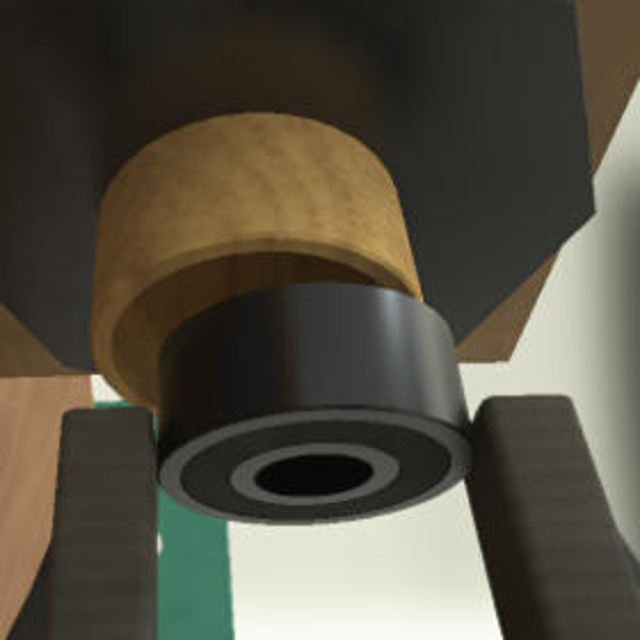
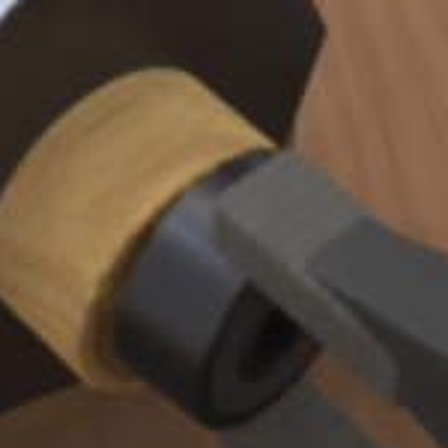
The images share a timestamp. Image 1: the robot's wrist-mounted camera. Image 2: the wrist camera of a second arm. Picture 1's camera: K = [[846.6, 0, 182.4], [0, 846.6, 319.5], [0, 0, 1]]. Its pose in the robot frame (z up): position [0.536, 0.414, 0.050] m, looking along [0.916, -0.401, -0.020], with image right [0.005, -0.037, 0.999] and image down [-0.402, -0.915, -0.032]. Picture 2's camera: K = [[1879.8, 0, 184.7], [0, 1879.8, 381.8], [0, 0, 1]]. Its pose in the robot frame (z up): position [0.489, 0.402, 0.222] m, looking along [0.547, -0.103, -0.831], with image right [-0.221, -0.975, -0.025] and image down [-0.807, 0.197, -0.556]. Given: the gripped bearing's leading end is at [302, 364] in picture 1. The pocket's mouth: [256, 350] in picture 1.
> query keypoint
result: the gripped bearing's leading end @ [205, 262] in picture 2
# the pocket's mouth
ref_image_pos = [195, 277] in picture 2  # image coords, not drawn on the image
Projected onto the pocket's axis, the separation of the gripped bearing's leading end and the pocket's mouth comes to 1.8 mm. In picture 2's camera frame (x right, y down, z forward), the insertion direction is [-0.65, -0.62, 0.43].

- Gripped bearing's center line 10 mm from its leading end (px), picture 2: [275, 312]
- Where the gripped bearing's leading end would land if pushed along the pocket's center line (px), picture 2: [194, 252]
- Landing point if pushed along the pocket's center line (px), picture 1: [300, 350]
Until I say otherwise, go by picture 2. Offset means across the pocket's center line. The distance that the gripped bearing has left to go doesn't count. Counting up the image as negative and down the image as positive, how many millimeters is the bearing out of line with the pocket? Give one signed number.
-2.0 mm
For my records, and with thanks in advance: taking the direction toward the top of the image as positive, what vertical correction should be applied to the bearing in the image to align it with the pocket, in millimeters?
-2.0 mm
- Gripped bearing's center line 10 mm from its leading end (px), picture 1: [311, 459]
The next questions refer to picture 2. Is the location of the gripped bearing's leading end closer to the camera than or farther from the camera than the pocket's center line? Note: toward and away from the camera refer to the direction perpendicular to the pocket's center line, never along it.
Closer
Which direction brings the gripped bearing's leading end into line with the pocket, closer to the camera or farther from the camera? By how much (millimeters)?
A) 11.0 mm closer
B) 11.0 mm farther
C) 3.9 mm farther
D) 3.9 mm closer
C
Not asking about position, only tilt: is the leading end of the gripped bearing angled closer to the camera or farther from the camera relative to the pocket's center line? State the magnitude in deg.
3 degrees closer
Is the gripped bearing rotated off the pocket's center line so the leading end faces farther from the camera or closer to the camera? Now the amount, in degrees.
3 degrees closer
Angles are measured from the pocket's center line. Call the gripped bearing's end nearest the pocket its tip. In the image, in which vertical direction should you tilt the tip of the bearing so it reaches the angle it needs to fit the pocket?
Up
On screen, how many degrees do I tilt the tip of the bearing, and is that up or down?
6°, up
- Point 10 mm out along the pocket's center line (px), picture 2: [255, 332]
